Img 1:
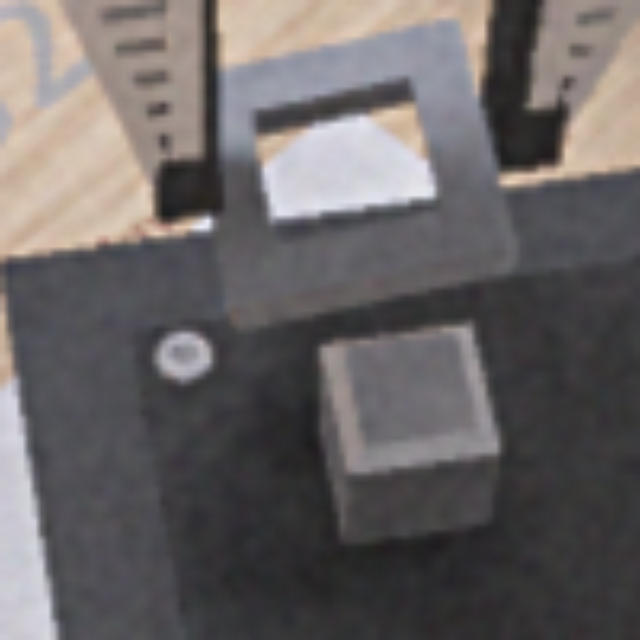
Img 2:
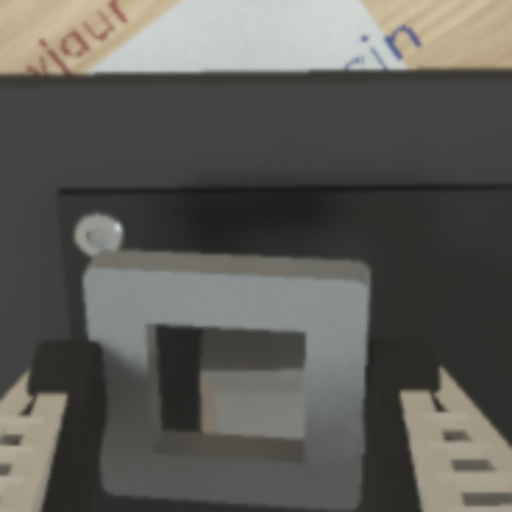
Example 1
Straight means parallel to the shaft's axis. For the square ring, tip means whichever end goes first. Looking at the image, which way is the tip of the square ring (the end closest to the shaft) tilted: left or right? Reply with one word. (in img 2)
right
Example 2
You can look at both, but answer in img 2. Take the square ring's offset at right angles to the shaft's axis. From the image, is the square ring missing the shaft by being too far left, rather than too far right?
Yes
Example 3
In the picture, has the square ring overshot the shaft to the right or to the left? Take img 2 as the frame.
It has overshot to the left.
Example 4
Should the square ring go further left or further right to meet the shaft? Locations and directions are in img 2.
right
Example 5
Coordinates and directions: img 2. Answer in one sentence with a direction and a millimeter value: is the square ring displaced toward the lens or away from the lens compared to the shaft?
It is displaced 17.7 mm toward the lens.
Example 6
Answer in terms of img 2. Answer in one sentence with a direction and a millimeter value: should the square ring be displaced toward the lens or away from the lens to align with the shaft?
It should be displaced 17.7 mm away from the lens.
